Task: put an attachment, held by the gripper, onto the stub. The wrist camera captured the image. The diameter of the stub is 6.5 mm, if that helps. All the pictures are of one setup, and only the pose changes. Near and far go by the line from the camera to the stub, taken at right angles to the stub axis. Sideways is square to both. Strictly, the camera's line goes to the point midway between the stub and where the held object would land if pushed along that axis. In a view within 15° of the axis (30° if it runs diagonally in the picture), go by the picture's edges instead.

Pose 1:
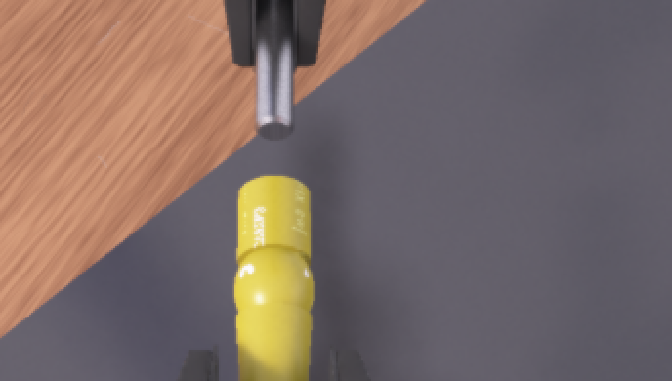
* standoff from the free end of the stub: 12.0 mm

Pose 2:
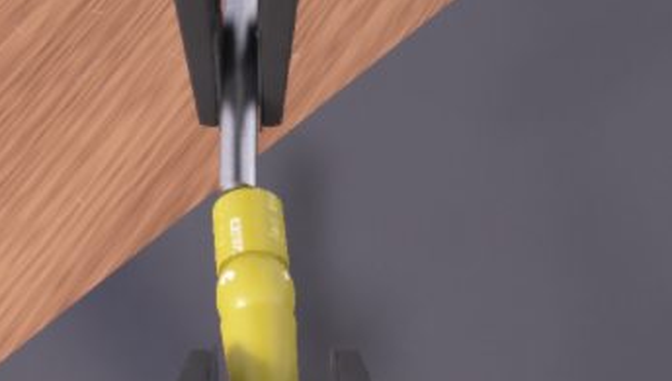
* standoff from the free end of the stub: 2.9 mm

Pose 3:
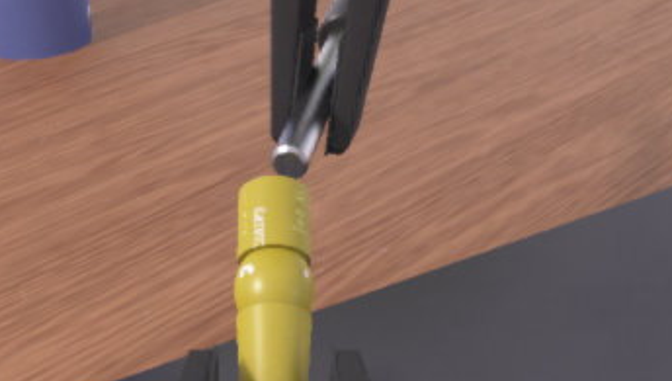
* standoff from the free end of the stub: 11.2 mm

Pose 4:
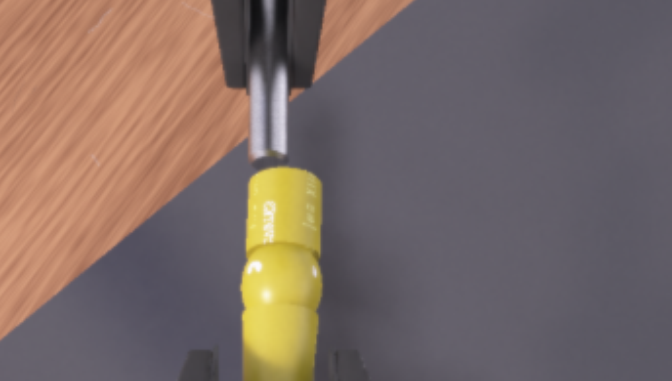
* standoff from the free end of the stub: 4.5 mm

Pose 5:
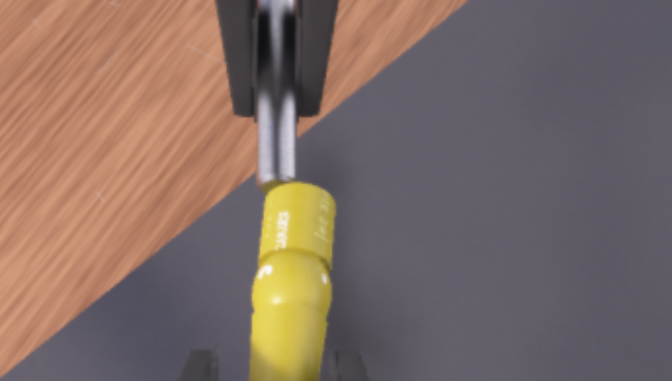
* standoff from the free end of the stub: 0.7 mm

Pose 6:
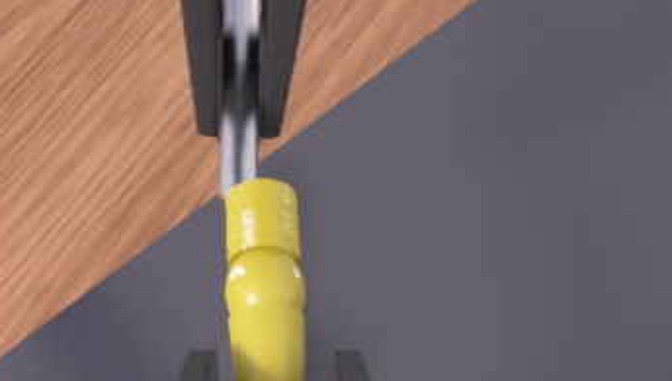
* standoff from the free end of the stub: 1.0 mm

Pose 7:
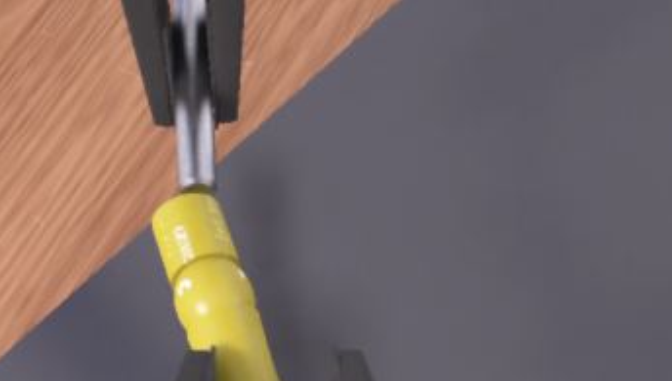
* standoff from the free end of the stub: 3.4 mm

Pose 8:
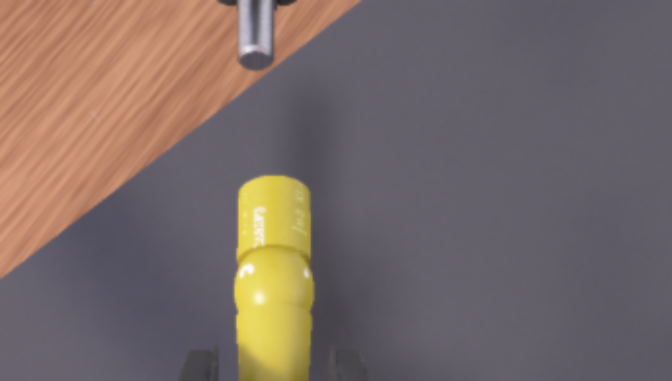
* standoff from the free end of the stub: 27.4 mm
